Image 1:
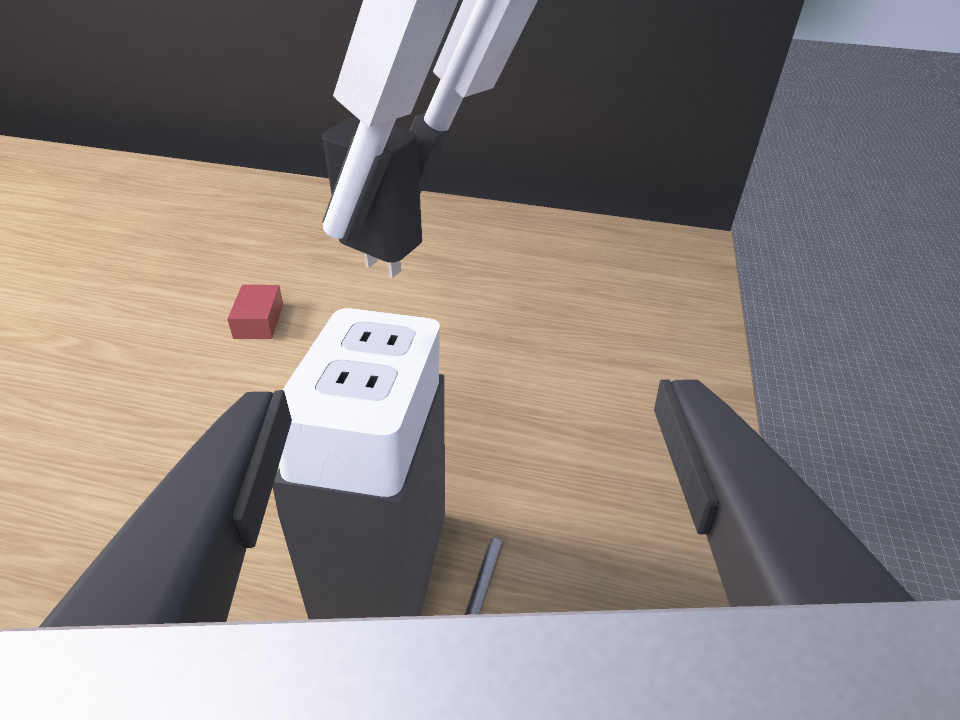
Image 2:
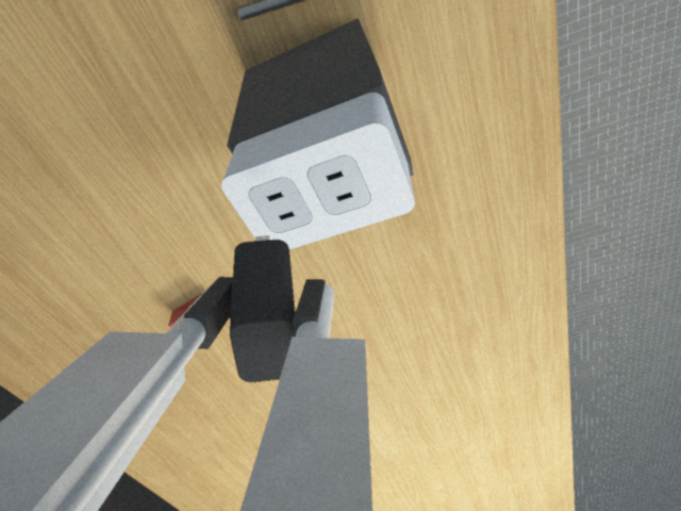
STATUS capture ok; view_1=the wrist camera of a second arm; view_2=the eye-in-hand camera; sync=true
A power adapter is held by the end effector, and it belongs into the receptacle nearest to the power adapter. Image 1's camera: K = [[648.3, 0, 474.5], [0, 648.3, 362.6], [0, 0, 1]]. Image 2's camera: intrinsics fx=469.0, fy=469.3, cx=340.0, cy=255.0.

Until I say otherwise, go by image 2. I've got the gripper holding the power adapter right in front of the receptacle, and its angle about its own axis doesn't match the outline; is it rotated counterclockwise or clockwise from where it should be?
It's rotated 22° clockwise from where it should be.

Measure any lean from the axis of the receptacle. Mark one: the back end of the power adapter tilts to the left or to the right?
right

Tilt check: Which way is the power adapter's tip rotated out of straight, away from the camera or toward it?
The tip is rotated 6° away from the camera.

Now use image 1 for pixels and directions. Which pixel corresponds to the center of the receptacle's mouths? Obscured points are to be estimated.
x=378, y=338

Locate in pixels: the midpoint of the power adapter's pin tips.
x=383, y=269

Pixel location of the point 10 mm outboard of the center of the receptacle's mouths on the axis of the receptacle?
x=377, y=319

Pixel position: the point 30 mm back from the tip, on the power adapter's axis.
x=377, y=208

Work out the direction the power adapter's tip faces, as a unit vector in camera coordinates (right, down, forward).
[-0.01, 0.70, 0.71]

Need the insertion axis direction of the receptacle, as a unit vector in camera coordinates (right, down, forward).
[-0.04, 0.81, 0.58]

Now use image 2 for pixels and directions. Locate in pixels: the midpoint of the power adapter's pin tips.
x=264, y=248

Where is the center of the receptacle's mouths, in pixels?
x=280, y=206

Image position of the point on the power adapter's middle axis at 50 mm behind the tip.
x=266, y=330

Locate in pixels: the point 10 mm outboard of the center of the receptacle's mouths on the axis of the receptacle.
x=278, y=218

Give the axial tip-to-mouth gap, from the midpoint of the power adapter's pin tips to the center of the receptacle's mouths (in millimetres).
33.9 mm

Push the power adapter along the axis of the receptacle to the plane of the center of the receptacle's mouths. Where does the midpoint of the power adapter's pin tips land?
x=273, y=203

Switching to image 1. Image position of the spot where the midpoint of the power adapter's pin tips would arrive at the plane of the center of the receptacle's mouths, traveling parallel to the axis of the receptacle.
x=386, y=335
